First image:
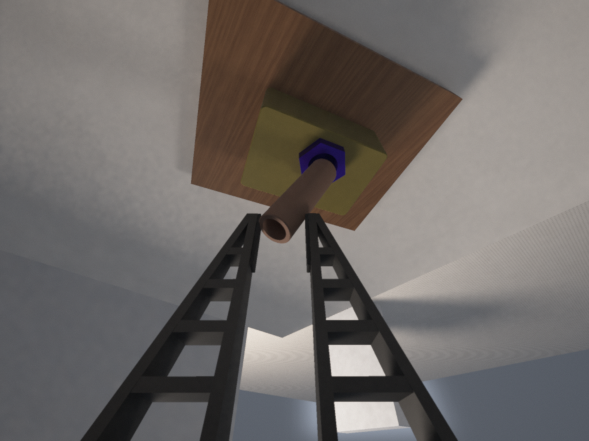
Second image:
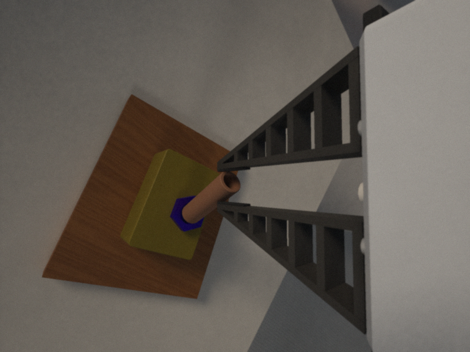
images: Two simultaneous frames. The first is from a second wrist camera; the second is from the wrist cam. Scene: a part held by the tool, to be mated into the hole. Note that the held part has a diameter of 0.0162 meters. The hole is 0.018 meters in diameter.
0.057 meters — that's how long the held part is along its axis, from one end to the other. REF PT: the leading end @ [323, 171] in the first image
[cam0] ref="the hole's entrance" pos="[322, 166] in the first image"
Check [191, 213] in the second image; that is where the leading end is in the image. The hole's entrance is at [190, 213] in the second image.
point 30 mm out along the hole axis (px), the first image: [327, 198]
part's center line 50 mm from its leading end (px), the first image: [282, 220]
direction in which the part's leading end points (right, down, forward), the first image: [0.45, -0.59, 0.68]
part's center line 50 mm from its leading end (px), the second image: [224, 186]
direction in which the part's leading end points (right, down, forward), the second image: [-0.57, 0.48, 0.67]
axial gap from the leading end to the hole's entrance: 4 mm
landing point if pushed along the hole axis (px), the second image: [189, 213]
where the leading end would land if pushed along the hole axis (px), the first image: [322, 168]
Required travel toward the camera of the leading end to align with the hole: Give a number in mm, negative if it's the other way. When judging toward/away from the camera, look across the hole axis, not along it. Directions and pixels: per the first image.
+1
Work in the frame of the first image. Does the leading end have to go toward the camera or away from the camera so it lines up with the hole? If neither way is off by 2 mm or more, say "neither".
neither
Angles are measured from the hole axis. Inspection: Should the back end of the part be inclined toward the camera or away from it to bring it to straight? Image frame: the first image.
The back end should be inclined 10° away from the camera.
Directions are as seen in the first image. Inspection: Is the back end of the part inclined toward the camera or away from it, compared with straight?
The back end is inclined 10° toward the camera.
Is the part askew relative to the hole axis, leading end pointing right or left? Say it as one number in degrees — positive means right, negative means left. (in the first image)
+25
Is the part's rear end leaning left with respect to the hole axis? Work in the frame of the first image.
yes
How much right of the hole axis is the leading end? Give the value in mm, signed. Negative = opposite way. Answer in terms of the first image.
0
